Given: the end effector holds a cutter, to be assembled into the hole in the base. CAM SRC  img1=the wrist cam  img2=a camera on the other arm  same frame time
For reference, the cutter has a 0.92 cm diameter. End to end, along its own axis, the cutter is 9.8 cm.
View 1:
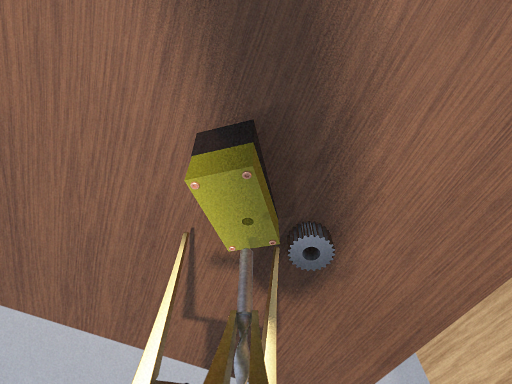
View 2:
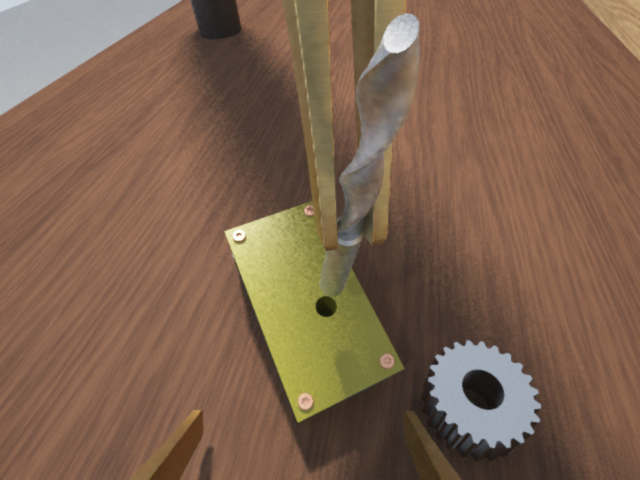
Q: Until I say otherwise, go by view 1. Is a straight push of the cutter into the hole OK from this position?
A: Yes. It's lined up and straight, so push it straight in.

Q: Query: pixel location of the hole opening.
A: (247, 221)

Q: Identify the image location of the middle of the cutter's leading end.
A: (246, 251)

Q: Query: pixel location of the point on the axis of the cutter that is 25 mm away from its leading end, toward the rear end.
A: (245, 284)

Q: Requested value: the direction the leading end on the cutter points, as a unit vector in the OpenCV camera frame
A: [0.00, -0.70, 0.72]

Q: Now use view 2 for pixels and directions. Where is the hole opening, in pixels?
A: (326, 306)

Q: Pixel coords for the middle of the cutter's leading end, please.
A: (331, 285)

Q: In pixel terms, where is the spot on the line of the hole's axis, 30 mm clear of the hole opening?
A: (332, 282)

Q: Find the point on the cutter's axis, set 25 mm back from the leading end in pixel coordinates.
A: (339, 258)

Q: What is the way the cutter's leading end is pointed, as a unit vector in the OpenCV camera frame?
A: [-0.07, 0.45, 0.89]

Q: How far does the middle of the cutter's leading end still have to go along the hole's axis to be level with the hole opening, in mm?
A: 26.8 mm

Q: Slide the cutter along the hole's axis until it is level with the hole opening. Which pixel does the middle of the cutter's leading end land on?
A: (326, 306)

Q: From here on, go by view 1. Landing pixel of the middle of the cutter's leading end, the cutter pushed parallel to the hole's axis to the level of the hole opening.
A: (247, 221)

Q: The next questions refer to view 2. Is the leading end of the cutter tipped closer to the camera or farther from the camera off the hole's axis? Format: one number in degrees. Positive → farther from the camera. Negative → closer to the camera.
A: 0
